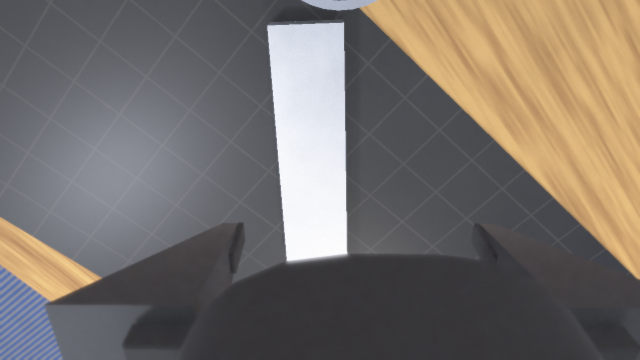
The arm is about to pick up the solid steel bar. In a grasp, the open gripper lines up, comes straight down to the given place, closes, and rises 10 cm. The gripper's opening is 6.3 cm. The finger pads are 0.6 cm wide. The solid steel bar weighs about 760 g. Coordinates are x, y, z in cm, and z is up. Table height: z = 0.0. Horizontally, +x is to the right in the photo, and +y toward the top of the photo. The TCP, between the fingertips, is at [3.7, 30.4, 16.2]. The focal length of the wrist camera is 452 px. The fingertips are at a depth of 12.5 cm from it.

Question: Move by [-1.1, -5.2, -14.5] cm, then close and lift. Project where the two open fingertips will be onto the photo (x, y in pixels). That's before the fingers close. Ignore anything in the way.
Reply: [270, 173] and [372, 174]

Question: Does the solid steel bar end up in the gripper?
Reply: No.

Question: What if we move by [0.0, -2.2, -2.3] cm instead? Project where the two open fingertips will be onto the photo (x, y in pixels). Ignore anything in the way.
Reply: [259, 249] and [442, 250]
